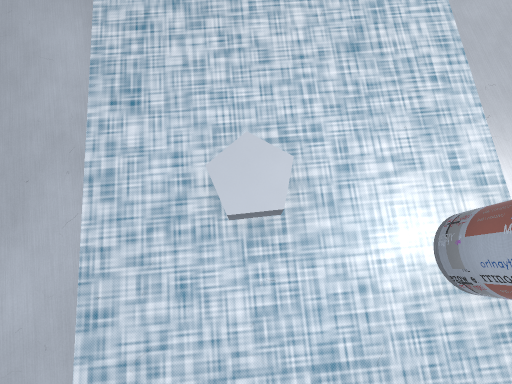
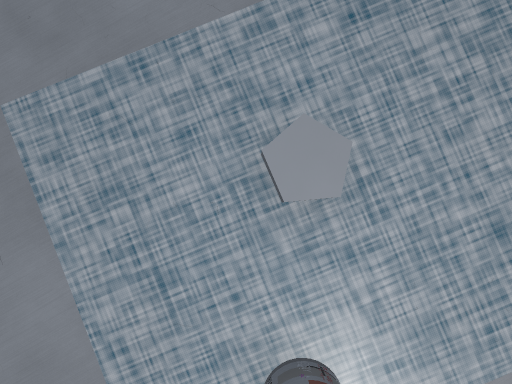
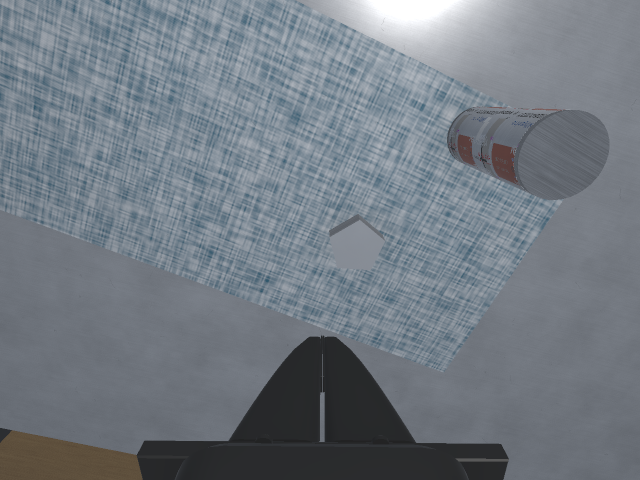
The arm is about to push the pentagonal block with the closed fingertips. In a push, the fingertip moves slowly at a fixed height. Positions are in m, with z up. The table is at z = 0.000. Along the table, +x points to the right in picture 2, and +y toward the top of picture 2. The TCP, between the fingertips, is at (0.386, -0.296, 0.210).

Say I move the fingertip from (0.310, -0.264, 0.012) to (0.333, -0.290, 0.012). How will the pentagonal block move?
It slides along with almost no turn.
